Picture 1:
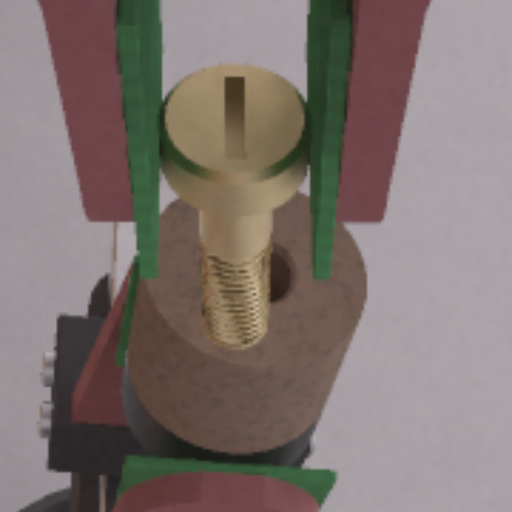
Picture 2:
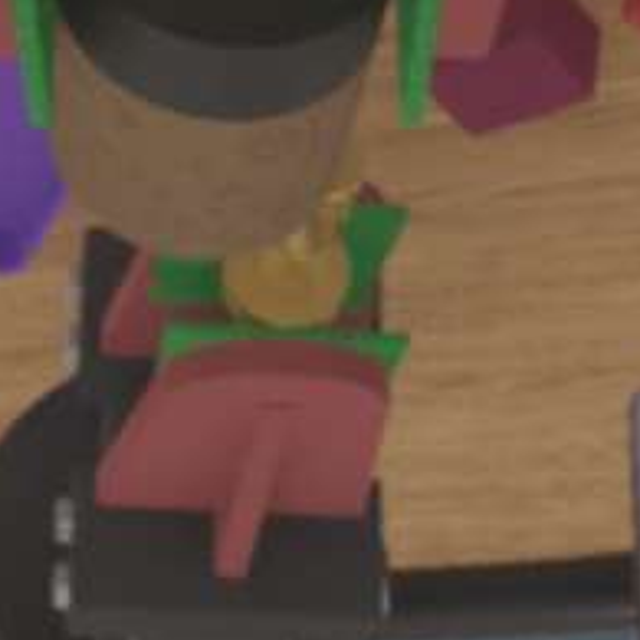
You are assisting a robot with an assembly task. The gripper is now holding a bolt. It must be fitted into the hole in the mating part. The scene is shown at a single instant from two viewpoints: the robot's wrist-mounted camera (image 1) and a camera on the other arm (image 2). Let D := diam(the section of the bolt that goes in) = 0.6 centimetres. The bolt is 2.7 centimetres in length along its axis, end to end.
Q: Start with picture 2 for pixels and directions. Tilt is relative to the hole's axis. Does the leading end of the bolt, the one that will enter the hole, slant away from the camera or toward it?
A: toward
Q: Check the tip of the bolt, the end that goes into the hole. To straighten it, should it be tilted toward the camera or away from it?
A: Away from it
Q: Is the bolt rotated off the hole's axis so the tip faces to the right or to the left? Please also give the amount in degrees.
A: 2° right
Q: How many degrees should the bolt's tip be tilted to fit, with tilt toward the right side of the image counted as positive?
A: -2°
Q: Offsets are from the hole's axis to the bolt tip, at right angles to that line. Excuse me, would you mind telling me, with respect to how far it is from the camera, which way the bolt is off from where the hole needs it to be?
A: Too far from the camera
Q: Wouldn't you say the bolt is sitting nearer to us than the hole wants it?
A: No
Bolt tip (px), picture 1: (235, 322)
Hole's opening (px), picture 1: (256, 271)
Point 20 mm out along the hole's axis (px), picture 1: (295, 134)
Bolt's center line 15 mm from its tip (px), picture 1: (235, 217)
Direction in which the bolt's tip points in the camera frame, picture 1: [-0.03, 0.42, 0.91]
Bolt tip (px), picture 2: (330, 162)
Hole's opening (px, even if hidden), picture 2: (197, 130)
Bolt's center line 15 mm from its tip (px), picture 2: (301, 236)
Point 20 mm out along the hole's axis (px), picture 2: (174, 270)
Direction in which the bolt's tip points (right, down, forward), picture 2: [0.11, -0.25, -0.96]
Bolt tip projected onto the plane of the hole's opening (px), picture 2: (346, 104)
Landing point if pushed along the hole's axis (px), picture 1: (222, 368)
